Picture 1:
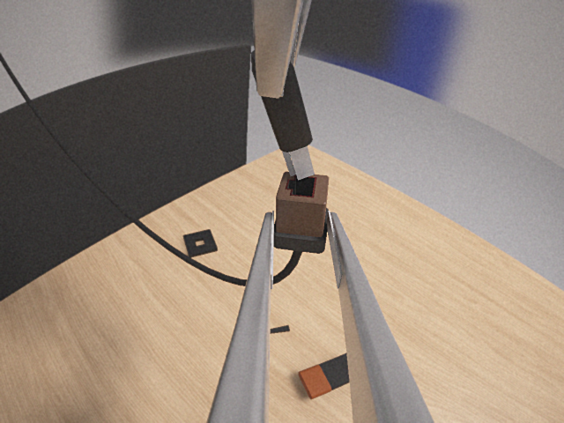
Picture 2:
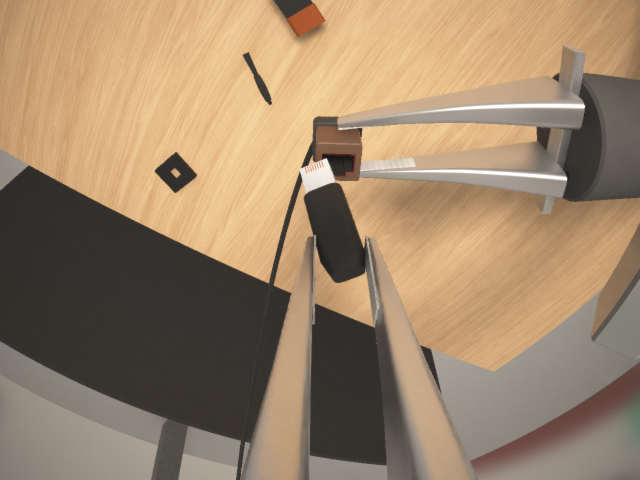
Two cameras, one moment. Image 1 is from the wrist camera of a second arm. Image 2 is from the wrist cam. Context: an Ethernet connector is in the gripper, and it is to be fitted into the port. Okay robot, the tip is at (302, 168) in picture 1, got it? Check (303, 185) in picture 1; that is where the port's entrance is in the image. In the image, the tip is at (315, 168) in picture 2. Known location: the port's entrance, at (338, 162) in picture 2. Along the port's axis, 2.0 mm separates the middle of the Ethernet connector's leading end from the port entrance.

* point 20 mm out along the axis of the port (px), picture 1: (306, 136)
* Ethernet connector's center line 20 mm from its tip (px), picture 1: (290, 127)
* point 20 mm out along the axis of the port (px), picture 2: (340, 191)
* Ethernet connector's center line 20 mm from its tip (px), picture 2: (327, 205)
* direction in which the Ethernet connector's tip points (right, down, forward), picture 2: [-0.22, -0.82, 0.53]
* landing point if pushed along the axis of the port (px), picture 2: (315, 165)
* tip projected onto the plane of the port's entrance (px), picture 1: (302, 172)
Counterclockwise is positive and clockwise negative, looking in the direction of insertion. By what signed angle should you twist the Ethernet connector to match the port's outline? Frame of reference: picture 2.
-21.1°
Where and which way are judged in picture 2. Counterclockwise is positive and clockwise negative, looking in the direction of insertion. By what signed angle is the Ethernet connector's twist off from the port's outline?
+21.1°
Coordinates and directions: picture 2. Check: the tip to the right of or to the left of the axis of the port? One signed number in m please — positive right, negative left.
-0.0093
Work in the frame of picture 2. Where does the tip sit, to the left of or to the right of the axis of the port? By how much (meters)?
0.0093 m left
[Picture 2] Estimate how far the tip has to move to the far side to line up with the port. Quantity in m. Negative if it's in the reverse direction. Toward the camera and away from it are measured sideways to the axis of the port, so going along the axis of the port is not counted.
-0.0011
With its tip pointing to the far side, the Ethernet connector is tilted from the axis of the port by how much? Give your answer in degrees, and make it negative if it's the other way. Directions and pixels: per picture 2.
-14.0
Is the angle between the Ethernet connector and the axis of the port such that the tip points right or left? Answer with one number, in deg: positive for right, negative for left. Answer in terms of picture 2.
-12.7
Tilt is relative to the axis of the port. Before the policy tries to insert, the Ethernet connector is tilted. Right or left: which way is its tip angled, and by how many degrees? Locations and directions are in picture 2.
Left, 12.7 degrees
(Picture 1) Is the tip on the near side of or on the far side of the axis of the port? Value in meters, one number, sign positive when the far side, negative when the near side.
0.0093
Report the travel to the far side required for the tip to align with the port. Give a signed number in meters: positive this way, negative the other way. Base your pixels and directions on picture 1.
-0.0093
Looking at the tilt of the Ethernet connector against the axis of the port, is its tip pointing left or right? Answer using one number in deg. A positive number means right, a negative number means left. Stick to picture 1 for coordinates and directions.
14.0
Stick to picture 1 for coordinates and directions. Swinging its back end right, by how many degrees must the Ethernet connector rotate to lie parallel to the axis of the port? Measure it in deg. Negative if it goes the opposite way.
14.0
